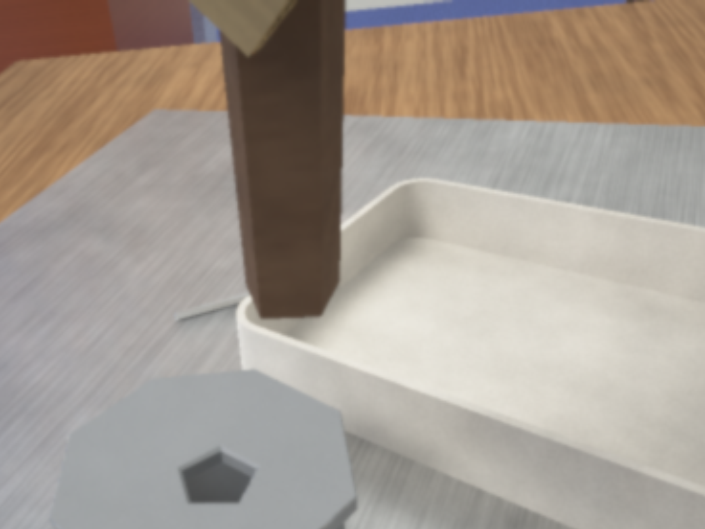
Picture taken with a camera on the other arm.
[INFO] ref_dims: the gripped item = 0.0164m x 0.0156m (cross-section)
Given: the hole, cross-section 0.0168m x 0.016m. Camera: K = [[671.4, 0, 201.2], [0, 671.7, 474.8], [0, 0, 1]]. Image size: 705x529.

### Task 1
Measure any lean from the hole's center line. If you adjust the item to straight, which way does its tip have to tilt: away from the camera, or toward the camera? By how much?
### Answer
Toward the camera, 4 degrees
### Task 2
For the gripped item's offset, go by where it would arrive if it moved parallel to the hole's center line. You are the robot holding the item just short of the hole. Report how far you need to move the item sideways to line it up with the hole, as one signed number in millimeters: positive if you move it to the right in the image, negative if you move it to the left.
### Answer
-18.0 mm
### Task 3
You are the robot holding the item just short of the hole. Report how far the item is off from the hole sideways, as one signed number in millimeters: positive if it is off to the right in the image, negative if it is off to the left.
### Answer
+18.0 mm
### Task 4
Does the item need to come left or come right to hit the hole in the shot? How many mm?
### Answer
Left, 18.0 mm
